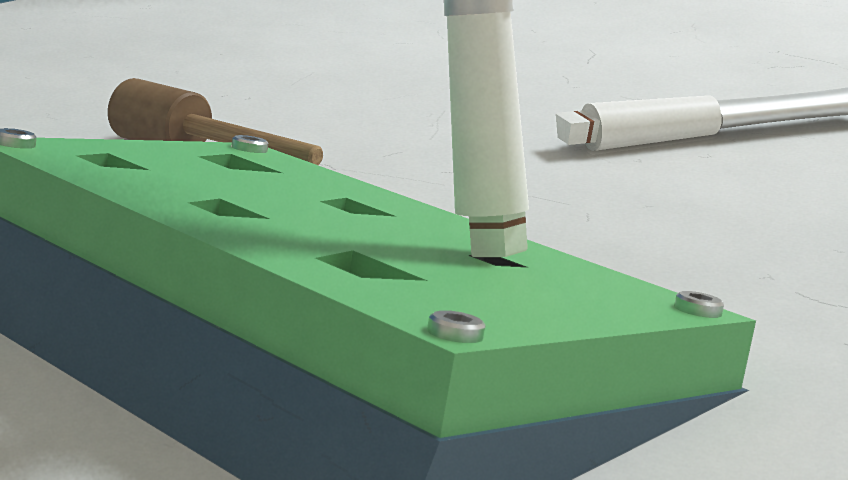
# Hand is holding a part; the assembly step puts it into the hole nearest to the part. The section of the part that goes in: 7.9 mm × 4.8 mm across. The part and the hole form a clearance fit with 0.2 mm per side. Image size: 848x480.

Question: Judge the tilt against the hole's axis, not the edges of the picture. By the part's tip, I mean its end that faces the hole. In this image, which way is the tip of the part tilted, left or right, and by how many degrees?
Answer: Right, 14 degrees
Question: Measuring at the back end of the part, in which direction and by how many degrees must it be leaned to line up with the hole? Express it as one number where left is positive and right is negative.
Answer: -14°
